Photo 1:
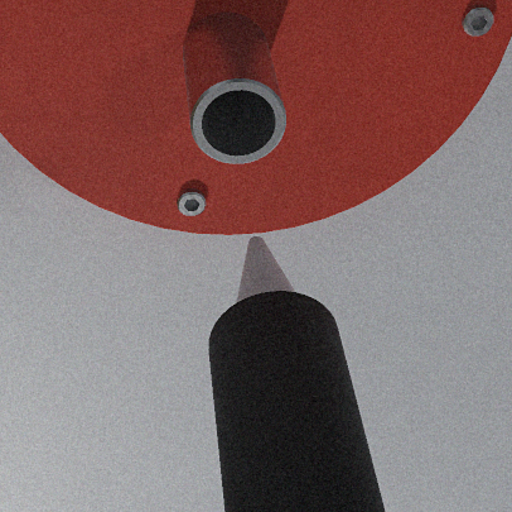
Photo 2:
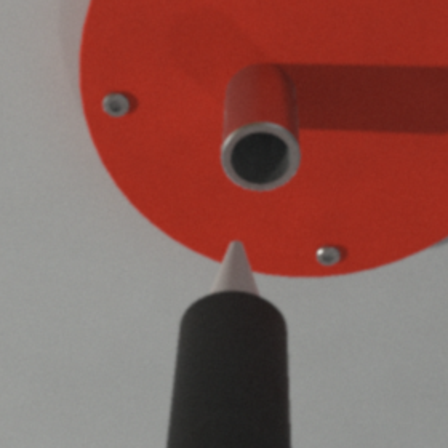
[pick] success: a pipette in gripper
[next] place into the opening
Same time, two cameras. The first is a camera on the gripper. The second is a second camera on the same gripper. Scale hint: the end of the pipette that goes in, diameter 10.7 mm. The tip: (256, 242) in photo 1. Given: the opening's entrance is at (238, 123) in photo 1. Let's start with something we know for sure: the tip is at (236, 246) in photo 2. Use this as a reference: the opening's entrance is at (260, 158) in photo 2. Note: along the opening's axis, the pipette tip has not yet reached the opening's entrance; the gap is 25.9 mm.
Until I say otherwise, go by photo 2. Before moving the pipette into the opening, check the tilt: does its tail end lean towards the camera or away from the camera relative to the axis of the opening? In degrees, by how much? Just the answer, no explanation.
0°
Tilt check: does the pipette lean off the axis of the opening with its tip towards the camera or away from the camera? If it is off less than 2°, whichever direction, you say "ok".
ok
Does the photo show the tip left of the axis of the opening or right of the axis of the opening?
Left
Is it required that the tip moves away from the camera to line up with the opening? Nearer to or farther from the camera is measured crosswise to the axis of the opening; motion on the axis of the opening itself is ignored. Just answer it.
No
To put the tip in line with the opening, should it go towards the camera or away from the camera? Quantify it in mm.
Towards, 1.2 mm
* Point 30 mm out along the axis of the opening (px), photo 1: (259, 235)
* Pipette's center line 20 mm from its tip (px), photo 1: (273, 337)
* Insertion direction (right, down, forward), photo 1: [-0.15, -0.60, 0.79]
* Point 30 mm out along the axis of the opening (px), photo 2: (260, 256)
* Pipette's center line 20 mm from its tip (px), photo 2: (233, 327)
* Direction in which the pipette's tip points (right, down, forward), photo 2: [0.06, -0.64, 0.77]
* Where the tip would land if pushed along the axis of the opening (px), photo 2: (239, 163)
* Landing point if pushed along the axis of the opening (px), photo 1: (239, 146)
